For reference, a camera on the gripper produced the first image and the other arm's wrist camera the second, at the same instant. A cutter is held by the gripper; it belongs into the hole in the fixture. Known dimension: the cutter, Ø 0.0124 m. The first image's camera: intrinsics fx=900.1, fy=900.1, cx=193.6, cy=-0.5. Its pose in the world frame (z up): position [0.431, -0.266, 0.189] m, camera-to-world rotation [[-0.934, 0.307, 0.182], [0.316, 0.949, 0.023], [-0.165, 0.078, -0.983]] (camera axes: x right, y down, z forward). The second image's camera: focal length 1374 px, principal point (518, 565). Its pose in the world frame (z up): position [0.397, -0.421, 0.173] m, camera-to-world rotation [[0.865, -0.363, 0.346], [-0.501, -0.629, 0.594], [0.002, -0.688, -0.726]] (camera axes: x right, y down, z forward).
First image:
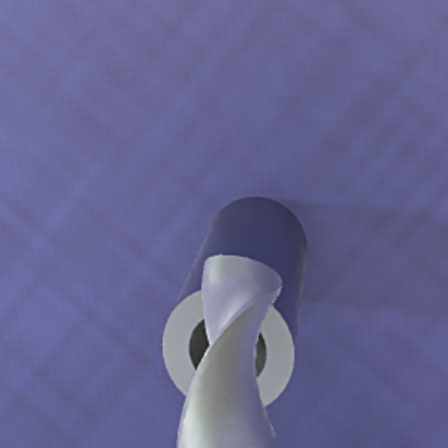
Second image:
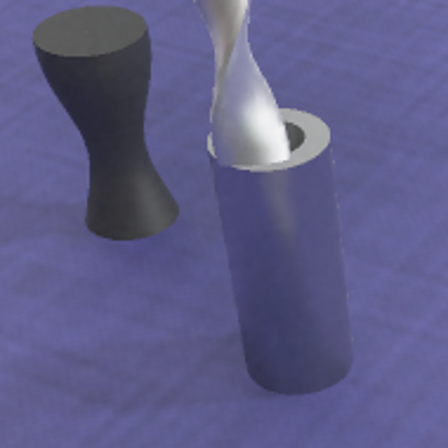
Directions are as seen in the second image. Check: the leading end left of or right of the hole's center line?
Left
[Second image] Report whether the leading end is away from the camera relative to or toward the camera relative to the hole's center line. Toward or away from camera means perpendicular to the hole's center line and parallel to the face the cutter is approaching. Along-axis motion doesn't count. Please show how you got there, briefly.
The second image: leading end at (254, 161), hole at (268, 138)
The first image: leading end at (243, 272), hole at (227, 350)
Let g be the gap along the axis, d the offset away from the second image's camera, and s the offset to the right in the second image
s ≈ -3.0 mm
In the second image it looks -3.3 mm out along the axis: 0.88 g + 0.48 d = -3.3
In the first image it looks -11.6 mm out along the axis: 0.45 g + 0.86 d + 0.23 s = -11.6
Solving: g = 4.4 mm, d = -15.0 mm
Answer: Toward
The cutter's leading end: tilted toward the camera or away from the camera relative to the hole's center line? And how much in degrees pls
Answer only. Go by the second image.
Toward, 16 degrees
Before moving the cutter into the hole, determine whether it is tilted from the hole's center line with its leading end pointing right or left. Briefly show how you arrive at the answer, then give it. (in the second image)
Leading end at (254, 161)
20 mm back along its center line: (228, 34)
If it were straight, that would be at (236, 45)
The difference has a component of 6.5 px left
At about 6.45 px/mm, that's 6.5 / 6.45 = 1.0 mm
Its rear end leans asin(1.0 / 20) = 3° that way, so its leading end points right
Answer: Right
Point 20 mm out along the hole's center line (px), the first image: (209, 416)
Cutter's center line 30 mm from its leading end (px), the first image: (229, 425)
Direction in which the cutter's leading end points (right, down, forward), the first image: [0.11, -0.35, 0.93]
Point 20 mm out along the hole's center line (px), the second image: (253, 28)
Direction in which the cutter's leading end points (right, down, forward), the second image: [0.10, 0.85, 0.51]
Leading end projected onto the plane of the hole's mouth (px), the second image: (257, 185)
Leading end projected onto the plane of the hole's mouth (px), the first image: (246, 261)
